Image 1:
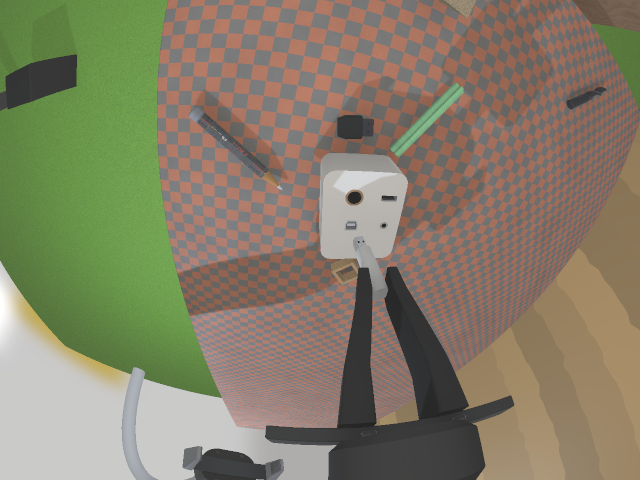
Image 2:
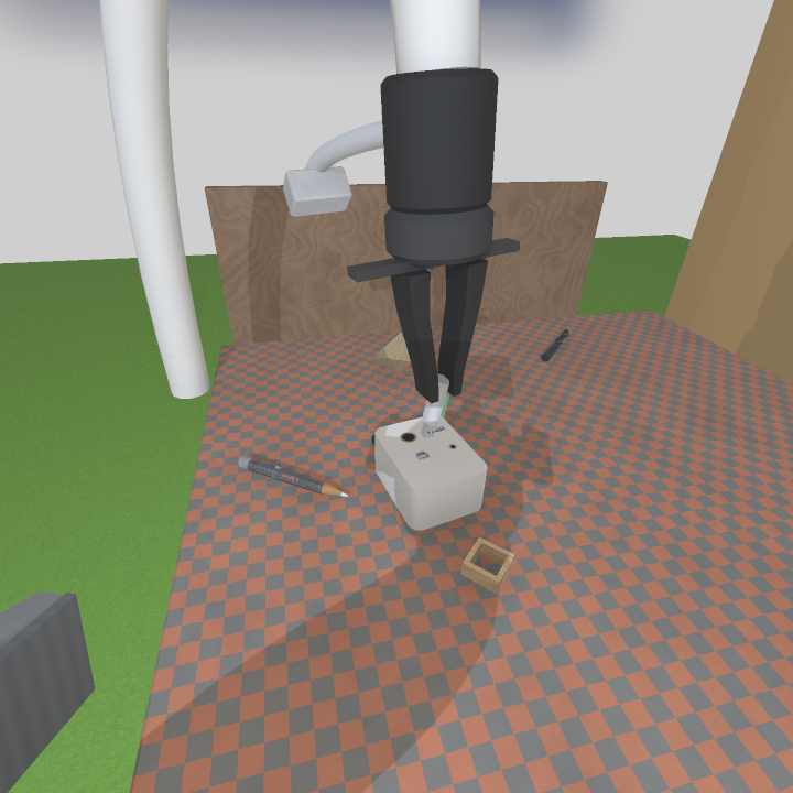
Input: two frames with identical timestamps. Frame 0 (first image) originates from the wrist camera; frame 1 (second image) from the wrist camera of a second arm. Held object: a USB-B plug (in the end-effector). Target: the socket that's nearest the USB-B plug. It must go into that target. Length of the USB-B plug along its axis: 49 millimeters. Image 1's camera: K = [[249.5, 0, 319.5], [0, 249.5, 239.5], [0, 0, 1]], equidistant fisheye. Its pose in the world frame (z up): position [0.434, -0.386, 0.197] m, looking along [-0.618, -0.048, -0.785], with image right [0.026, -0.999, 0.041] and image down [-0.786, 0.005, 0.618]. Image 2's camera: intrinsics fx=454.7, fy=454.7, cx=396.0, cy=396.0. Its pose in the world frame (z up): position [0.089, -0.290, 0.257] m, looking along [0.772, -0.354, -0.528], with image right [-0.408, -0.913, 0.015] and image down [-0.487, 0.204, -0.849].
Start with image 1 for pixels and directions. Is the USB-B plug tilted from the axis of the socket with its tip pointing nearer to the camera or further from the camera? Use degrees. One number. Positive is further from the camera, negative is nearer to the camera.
-7
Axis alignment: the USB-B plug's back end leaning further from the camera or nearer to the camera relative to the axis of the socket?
Further
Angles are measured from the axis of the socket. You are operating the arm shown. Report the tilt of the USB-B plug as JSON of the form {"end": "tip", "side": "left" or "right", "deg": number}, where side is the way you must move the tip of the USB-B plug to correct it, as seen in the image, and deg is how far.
{"end": "tip", "side": "right", "deg": 6}
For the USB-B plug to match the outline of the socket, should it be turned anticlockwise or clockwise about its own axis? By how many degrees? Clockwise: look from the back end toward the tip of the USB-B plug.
Can't tell exactly from this view: probably between 16 degrees clockwise and 13 degrees anticlockwise. A closer look or another angle would help.
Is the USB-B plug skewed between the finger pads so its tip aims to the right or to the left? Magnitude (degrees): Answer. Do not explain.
10 degrees left
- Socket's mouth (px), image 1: (351, 225)
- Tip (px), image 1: (358, 240)
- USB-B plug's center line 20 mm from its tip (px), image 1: (366, 260)
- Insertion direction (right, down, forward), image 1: [-0.04, -0.62, 0.78]
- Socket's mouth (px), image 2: (422, 455)
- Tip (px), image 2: (426, 434)
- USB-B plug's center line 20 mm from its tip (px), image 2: (432, 412)
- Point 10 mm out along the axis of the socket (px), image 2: (422, 444)
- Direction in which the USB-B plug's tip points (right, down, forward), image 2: [-0.17, 0.83, 0.53]
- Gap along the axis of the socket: 18.3 mm
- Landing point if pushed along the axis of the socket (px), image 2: (425, 454)
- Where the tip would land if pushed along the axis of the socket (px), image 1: (354, 225)
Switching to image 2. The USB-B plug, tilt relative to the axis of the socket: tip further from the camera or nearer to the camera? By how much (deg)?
0 degrees
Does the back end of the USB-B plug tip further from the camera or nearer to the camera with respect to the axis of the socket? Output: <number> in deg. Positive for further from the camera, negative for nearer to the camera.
0
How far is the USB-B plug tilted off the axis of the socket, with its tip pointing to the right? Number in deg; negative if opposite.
-9
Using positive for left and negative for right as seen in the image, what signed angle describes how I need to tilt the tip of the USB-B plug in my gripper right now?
-9°
